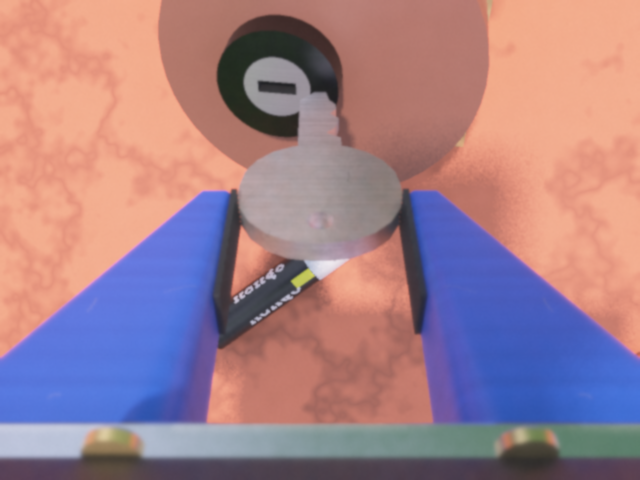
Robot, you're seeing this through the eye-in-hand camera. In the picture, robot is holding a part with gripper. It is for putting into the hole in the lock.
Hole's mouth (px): (277, 87)
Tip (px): (319, 98)
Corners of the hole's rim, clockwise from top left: (257, 80), (296, 83), (296, 95), (258, 91)
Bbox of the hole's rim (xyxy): [257, 80, 296, 95]
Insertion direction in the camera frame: [0.16, -0.73, 0.67]
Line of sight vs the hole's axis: 36.2°
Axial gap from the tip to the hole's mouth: 0.003 m
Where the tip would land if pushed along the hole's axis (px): (322, 88)
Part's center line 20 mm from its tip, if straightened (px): (302, 164)
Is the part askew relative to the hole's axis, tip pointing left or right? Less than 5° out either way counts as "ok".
Left
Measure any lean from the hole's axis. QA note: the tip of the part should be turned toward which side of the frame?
Right
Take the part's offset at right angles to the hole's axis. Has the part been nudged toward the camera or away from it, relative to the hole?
Toward it
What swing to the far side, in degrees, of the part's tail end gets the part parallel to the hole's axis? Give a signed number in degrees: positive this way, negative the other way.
+8.6
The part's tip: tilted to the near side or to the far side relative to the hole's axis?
Far side
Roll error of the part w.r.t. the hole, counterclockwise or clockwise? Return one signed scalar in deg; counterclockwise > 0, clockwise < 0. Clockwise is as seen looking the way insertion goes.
0.0
